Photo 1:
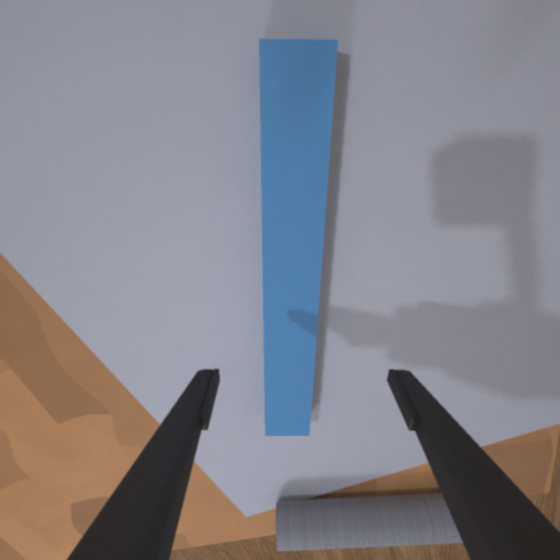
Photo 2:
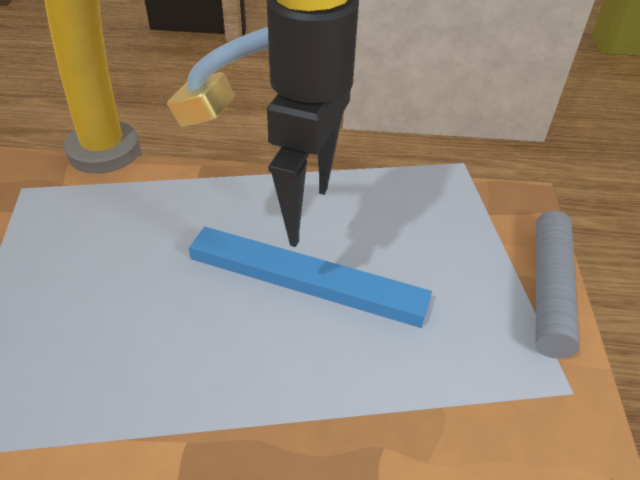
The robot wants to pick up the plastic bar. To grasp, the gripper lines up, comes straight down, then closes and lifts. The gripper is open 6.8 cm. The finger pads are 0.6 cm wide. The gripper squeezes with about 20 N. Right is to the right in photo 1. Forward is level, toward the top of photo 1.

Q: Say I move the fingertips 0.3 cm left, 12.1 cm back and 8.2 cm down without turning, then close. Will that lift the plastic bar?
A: Yes.

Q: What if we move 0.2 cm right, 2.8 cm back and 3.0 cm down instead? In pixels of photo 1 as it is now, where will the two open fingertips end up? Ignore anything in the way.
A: (238, 376) and (366, 376)

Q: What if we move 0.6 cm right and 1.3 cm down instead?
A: (238, 353) and (391, 353)
